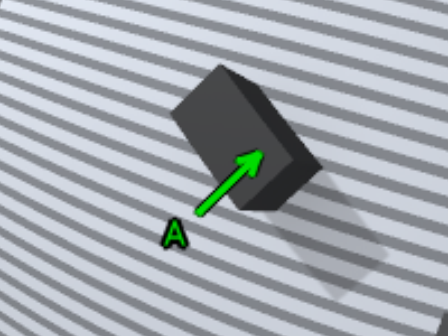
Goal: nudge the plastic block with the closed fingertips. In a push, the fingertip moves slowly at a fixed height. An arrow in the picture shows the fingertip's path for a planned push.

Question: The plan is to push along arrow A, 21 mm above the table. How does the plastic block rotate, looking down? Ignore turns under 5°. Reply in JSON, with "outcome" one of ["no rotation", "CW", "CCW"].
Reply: {"outcome": "CCW"}
